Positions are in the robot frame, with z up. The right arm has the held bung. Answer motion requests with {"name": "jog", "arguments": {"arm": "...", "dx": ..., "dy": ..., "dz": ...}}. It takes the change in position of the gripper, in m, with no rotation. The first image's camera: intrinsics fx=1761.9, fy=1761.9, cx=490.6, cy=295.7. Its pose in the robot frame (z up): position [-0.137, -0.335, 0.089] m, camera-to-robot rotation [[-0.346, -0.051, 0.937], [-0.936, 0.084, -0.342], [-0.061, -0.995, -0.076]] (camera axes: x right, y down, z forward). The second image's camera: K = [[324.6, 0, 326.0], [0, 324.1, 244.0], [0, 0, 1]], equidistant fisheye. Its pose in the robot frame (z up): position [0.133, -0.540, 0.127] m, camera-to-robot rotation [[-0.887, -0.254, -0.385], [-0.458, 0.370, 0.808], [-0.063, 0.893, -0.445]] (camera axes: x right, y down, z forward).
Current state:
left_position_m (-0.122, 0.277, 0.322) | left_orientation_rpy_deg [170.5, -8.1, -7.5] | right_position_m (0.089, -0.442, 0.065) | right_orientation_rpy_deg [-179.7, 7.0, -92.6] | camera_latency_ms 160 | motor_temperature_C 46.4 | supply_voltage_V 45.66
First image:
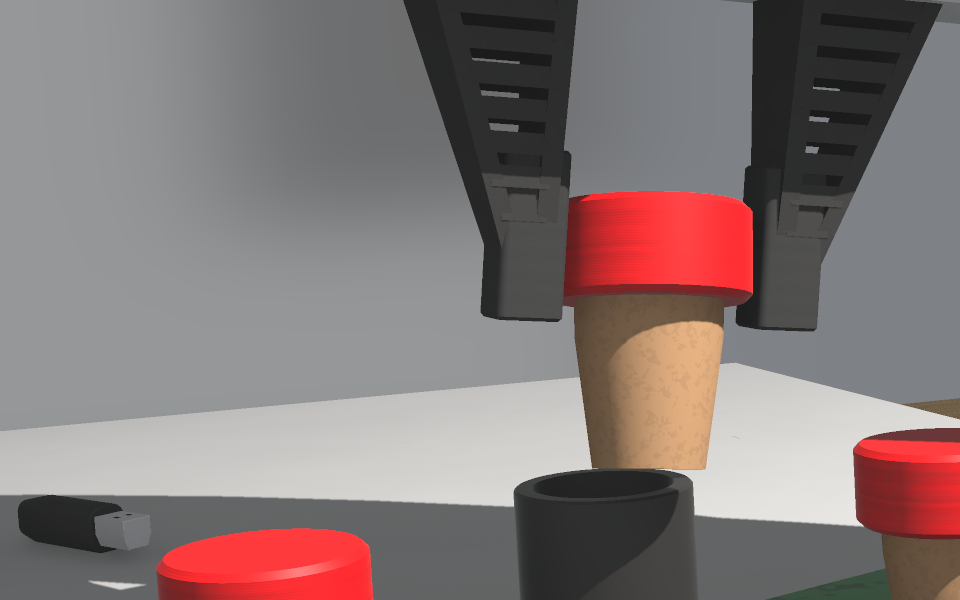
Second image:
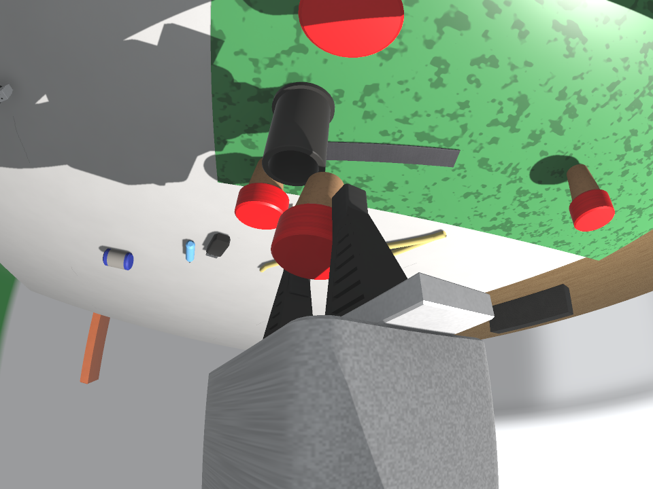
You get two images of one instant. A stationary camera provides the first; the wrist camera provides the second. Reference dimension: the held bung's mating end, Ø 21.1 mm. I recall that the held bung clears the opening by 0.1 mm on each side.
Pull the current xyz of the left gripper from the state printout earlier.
(-0.122, 0.277, 0.322)
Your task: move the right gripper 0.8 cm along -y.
{"name": "jog", "arguments": {"arm": "right", "dx": 0.000, "dy": -0.008, "dz": 0.000}}
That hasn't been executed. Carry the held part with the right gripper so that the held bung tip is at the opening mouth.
{"name": "jog", "arguments": {"arm": "right", "dx": 0.015, "dy": 0.001, "dz": -0.004}}
